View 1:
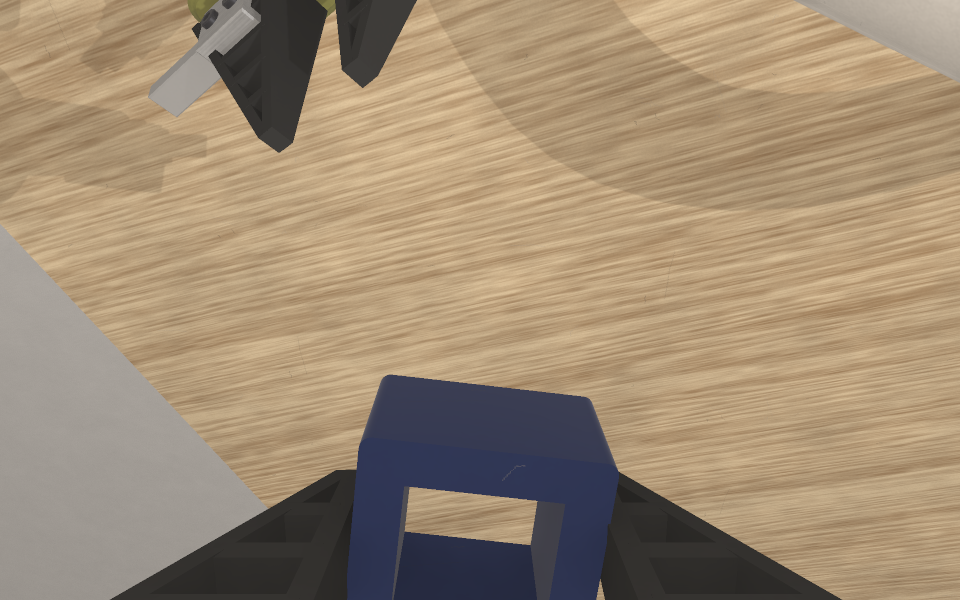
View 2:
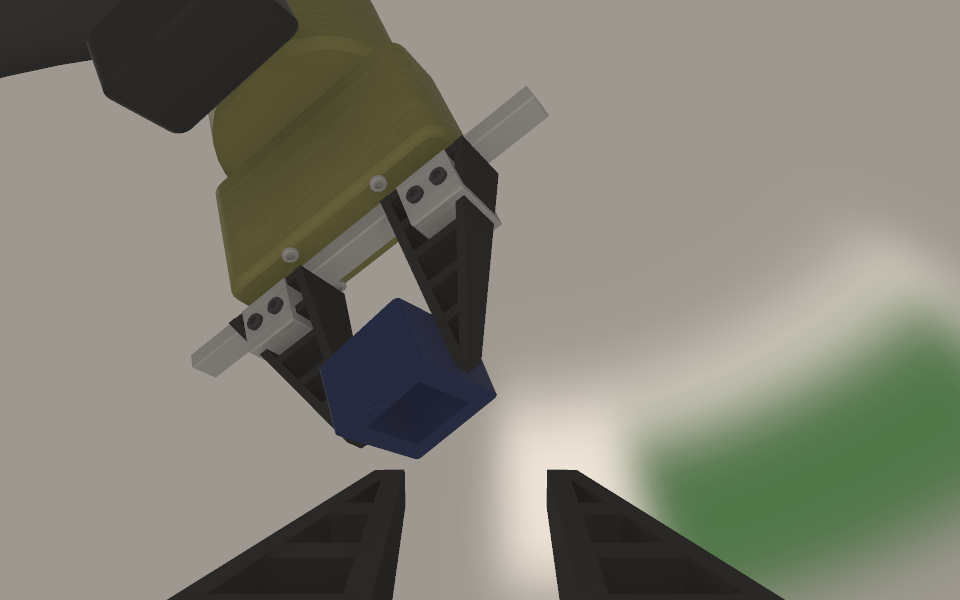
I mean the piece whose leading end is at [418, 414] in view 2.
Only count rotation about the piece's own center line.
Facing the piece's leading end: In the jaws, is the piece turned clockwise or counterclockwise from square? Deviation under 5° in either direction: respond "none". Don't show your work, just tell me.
counterclockwise
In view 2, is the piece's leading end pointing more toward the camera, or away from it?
toward
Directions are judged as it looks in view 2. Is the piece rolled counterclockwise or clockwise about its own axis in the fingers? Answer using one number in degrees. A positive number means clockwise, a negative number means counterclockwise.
-7
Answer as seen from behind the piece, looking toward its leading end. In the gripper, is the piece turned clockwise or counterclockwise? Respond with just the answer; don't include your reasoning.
clockwise
